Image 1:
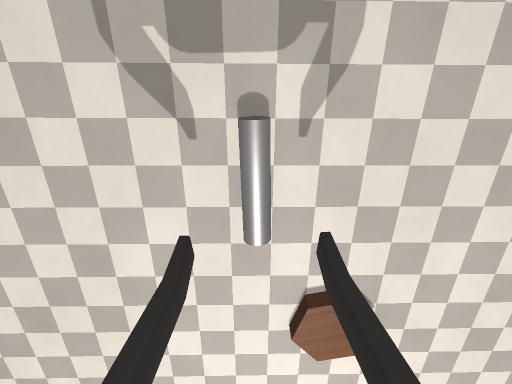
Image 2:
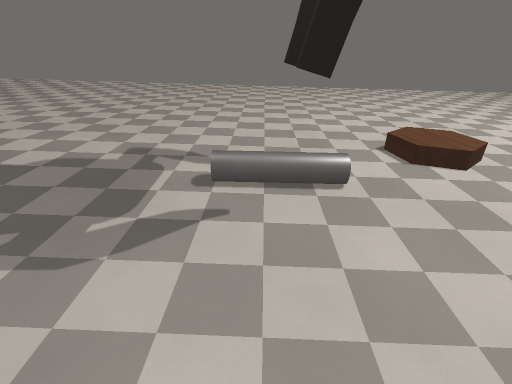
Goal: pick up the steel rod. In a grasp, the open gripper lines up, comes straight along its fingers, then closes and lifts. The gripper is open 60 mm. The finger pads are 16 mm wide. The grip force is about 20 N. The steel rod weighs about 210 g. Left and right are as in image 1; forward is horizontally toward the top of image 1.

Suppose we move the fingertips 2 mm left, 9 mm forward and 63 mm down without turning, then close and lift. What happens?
It's held firmly, and lifts cleanly.

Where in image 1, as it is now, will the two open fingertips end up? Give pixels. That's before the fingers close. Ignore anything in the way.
(207, 182) and (295, 180)
